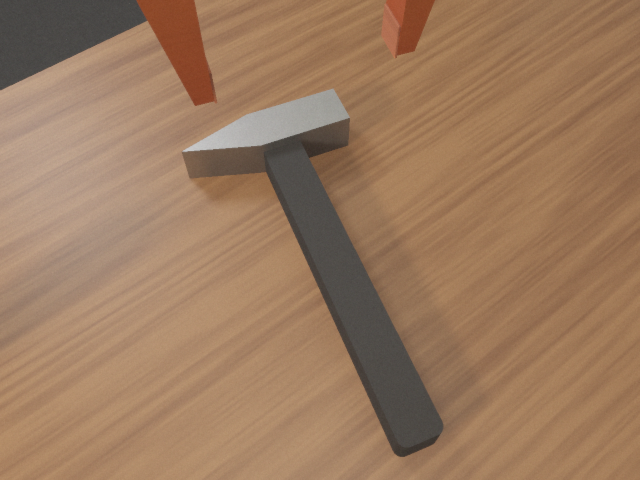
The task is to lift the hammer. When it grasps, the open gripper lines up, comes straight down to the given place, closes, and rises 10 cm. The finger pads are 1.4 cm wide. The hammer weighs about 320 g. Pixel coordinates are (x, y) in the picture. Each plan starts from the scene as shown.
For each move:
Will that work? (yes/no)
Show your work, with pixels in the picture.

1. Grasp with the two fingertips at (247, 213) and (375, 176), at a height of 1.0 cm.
Way in: clear.
The fingers overlap it by 0.8 cm from their tips.
Width at the pads: 2.2 cm
Once gripped, the pads press on it head-on.
Weight: about 320 g
Center of mass: (286, 150), 3.1 cm horizontally from the middle of where it's gripped
The pads can hold that.
Answer: yes

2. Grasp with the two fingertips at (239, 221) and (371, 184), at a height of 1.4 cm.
Way in: clear.
The fingers overlap it by 0.3 cm from their tips.
Width at the pads: 2.0 cm
Once gripped, the pads press on it head-on.
Weight: about 320 g
Center of mass: (286, 150), 3.8 cm horizontally from the middle of where it's gripped
The pads can hold that.
Answer: yes

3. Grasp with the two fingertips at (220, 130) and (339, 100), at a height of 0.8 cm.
Way in: clear.
The fingers overlap it by 1.5 cm from their tips.
They meet a corner or a slope.
That's too steep for friction to hold.
Answer: no

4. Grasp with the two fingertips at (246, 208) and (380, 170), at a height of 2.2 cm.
Way in: clear.
Between the pads: nothing. They close 0.5 cm short of it.
Answer: no

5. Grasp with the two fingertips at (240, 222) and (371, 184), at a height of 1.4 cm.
Way in: clear.
The fingers overlap it by 0.3 cm from their tips.
Width at the pads: 2.0 cm
Once gripped, the pads press on it head-on.
Weight: about 320 g
Center of mass: (286, 150), 3.8 cm horizontally from the middle of where it's gripped
The pads can hold that.
Answer: yes

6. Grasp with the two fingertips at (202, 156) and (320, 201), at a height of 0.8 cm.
Way in: a finger hits the hammer at (191, 147).
Answer: no
